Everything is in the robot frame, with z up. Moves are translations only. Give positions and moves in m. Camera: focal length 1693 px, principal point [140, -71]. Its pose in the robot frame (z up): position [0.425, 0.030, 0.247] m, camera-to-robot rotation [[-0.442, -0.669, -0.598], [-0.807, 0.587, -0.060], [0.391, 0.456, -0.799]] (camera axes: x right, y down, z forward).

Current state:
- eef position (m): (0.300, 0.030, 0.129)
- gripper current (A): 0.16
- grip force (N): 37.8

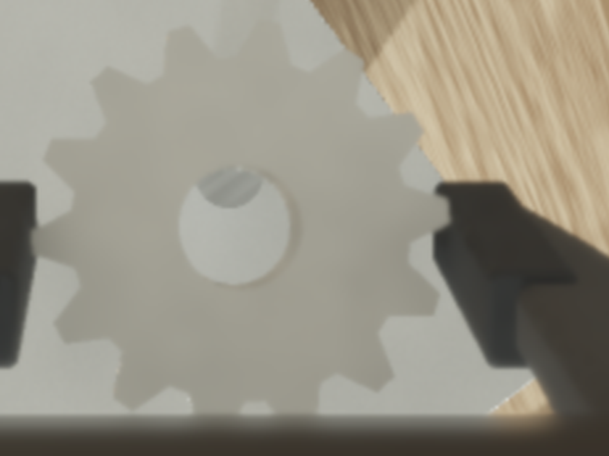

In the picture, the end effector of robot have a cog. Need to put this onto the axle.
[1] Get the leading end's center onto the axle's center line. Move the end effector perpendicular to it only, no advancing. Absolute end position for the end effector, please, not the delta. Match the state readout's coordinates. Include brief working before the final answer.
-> Now at (0.300, 0.030, 0.129)
Move by (0.003, -0.004, -0.002)
x: 0.300 + 0.003 = 0.303
y: 0.030 - 0.004 = 0.026
z: 0.129 - 0.002 = 0.127
So: (0.303, 0.026, 0.127)
